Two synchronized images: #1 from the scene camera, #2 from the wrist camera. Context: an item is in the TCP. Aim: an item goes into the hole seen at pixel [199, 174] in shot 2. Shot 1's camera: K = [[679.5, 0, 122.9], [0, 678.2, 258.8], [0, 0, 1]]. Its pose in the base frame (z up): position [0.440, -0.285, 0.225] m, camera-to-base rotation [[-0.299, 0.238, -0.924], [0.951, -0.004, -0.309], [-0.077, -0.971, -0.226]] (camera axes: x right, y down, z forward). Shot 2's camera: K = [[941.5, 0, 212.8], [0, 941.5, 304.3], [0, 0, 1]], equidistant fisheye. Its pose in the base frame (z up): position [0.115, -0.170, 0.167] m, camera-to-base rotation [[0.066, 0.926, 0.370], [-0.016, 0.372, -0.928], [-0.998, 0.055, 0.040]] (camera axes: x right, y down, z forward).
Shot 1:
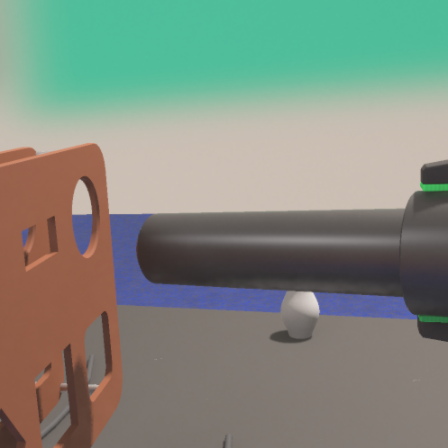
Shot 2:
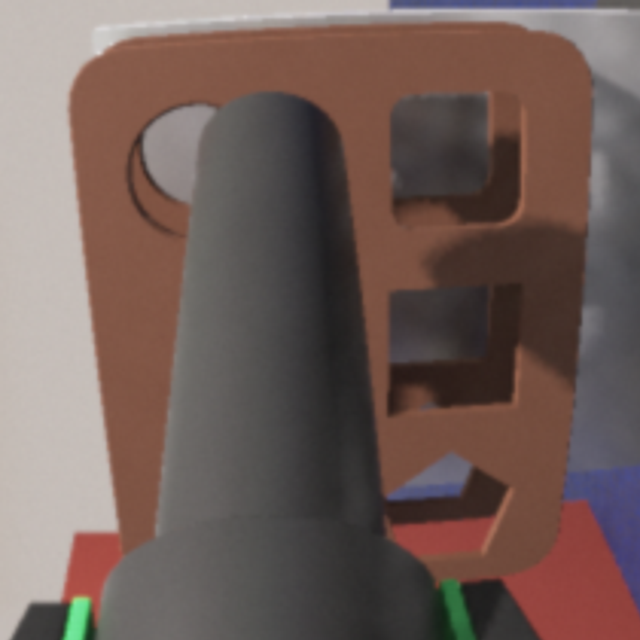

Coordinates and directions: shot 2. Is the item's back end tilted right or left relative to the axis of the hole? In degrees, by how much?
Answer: Left, 2°
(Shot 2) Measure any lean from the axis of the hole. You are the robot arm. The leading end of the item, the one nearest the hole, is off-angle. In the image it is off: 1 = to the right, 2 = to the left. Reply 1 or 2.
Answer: 1
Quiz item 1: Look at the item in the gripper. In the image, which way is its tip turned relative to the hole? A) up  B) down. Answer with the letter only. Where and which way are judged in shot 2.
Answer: A
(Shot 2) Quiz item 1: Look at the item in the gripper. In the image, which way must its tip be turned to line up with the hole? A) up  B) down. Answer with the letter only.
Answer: B
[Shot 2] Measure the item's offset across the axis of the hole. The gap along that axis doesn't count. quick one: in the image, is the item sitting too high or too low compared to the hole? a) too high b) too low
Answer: a
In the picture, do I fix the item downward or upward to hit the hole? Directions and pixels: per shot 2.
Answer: Fix it downward in the picture.
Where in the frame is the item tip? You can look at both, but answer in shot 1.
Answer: [154, 248]
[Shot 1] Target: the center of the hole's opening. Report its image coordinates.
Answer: [86, 217]
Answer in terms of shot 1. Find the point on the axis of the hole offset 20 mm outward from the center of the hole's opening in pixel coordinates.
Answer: [131, 215]
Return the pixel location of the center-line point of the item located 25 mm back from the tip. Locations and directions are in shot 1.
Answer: [203, 249]
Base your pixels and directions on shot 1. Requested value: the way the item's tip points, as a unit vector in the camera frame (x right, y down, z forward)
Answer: [-0.80, -0.02, 0.60]
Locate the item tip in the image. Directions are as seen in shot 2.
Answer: [270, 151]
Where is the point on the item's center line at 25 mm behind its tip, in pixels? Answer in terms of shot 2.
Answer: [271, 219]
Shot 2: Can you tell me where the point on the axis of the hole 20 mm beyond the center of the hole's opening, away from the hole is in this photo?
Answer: [196, 194]
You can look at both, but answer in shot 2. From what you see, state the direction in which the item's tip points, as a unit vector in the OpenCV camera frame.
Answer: [0.05, -0.65, 0.76]
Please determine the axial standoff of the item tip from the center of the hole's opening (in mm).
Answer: 26.4 mm
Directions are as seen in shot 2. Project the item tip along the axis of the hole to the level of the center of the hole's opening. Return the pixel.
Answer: [266, 129]
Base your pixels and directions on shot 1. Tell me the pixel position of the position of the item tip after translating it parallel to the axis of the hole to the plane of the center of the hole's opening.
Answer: [97, 249]
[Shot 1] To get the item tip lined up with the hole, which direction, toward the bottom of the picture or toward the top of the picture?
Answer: Up
